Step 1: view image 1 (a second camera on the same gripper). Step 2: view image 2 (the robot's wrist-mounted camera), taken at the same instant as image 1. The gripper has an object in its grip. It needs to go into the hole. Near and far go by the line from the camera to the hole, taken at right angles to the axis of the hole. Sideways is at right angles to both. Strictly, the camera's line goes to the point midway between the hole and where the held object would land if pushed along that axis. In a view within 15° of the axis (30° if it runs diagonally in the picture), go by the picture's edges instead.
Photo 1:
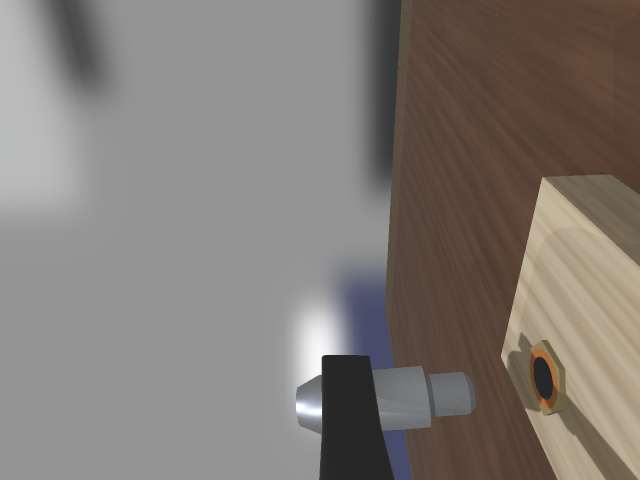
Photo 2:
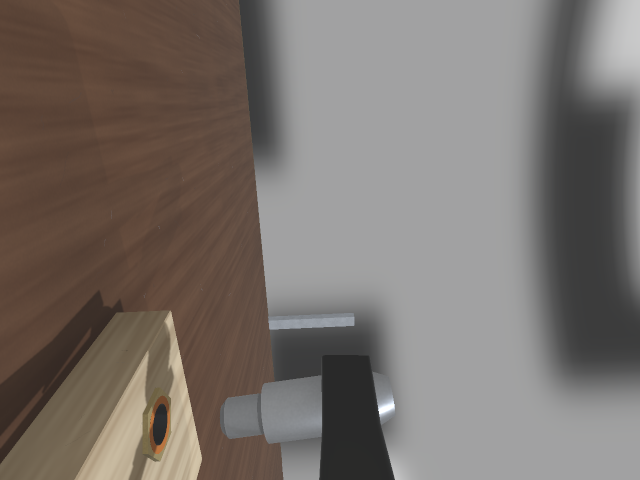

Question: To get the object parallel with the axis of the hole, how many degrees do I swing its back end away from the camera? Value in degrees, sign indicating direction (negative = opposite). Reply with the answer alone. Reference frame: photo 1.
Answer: -5

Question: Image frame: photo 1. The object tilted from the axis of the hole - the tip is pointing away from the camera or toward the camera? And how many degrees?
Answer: 5° toward

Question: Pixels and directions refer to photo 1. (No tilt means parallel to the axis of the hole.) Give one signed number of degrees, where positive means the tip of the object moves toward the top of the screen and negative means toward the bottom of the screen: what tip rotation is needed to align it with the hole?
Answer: -3

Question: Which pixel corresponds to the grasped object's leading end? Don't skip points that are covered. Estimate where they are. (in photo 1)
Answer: (471,392)

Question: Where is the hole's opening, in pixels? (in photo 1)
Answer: (542,377)

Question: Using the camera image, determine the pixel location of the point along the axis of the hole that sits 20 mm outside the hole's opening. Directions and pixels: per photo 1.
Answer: (476,379)

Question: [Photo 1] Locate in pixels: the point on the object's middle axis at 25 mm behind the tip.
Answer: (389,398)

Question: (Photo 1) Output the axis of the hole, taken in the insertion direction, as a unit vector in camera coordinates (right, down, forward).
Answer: [1.00, -0.04, -0.03]

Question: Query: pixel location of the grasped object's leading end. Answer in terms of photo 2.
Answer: (223,418)

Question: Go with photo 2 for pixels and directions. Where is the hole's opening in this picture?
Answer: (160,424)

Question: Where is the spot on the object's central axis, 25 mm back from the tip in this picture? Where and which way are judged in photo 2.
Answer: (301,408)

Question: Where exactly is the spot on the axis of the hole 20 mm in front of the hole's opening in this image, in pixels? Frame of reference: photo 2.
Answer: (221,421)

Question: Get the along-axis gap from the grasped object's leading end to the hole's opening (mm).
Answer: 21.5

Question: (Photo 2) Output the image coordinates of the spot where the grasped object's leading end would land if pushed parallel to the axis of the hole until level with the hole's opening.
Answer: (156,421)

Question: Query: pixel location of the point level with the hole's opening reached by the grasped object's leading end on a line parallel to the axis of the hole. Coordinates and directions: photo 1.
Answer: (543,390)

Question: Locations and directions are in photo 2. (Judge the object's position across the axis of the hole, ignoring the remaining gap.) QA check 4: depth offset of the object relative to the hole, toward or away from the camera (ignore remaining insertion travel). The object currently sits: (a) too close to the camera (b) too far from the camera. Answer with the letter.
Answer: a

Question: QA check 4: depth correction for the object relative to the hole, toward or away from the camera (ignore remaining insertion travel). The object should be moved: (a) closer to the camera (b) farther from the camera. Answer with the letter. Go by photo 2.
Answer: b
